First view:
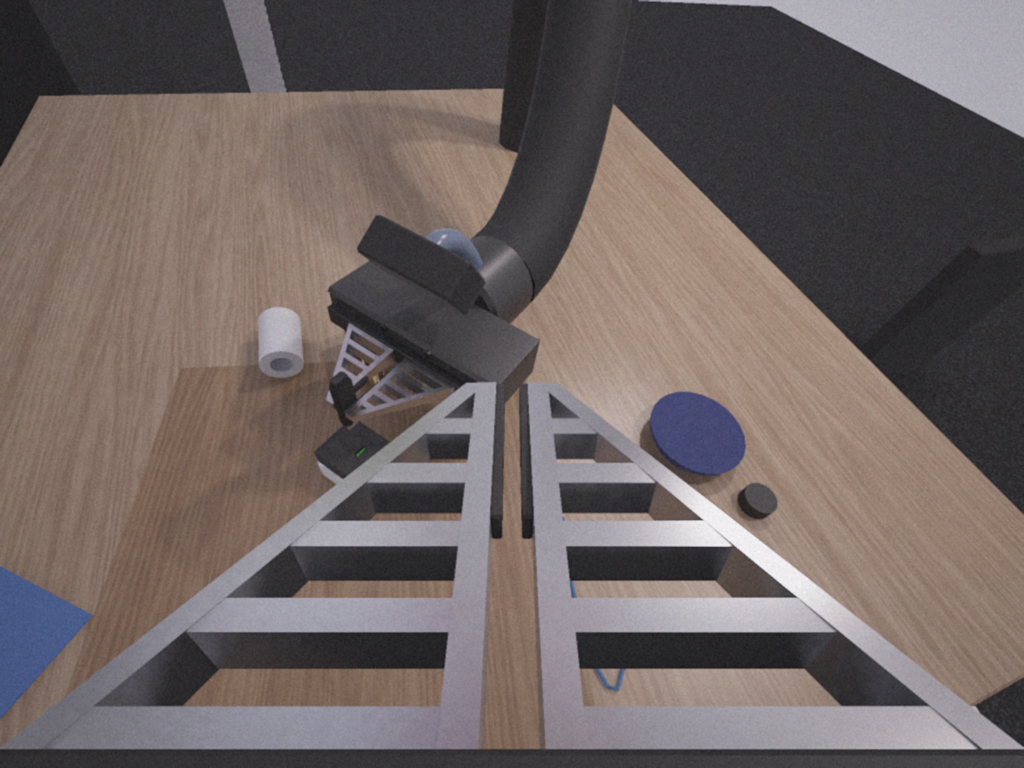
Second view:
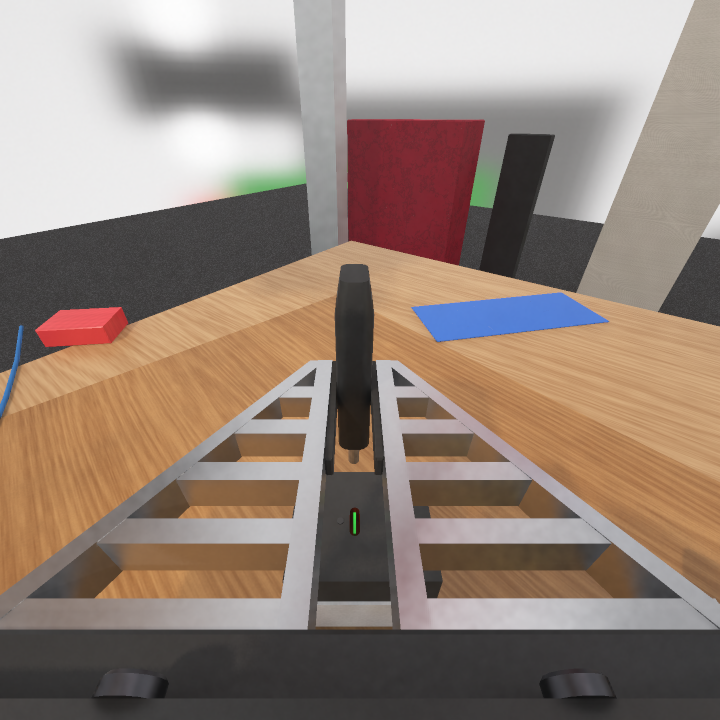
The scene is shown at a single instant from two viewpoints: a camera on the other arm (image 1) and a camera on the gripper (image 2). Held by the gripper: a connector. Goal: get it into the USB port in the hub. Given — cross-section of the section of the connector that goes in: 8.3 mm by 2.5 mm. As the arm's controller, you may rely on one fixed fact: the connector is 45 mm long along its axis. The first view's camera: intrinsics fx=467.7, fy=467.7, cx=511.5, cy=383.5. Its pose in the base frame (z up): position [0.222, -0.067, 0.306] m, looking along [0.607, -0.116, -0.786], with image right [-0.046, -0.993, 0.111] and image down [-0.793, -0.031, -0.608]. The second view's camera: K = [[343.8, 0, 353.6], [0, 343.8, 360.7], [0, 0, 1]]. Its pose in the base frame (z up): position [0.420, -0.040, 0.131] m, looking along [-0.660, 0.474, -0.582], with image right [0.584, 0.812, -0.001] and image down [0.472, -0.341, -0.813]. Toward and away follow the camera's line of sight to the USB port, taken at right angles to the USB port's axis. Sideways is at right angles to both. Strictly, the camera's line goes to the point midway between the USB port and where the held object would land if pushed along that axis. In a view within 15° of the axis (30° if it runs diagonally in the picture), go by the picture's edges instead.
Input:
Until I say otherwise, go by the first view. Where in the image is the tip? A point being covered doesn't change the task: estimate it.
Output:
(353, 424)
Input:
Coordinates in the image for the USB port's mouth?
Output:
(360, 451)
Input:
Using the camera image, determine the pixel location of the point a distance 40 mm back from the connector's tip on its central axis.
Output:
(340, 384)
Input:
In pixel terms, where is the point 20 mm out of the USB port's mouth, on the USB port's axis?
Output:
(355, 435)
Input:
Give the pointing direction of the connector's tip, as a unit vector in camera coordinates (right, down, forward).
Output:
[-0.10, 0.60, 0.79]
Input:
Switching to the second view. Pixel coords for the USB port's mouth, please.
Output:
(354, 521)
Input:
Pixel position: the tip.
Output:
(353, 451)
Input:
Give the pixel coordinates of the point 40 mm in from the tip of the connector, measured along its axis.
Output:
(354, 301)
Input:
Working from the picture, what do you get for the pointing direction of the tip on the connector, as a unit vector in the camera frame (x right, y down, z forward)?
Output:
[0.00, 0.82, 0.57]
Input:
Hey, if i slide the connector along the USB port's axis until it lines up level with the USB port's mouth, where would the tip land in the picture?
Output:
(353, 521)
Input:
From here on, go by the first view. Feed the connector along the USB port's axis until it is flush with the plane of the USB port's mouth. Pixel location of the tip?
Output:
(360, 451)
